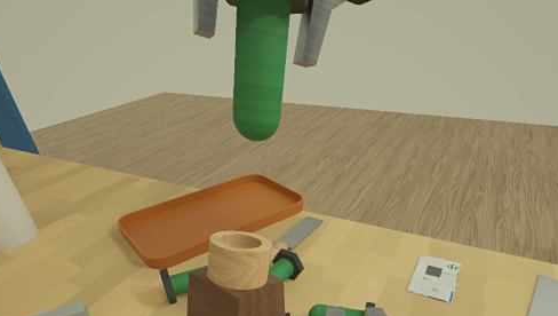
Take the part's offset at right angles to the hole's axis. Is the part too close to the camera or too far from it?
Too close
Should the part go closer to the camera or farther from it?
Farther
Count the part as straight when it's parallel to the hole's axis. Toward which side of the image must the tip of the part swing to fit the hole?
Left
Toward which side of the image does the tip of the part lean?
Right
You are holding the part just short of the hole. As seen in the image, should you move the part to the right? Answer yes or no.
No
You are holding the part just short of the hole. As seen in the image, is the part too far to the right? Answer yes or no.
Yes
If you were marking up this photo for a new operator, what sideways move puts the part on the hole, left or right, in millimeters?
Left, 1 mm
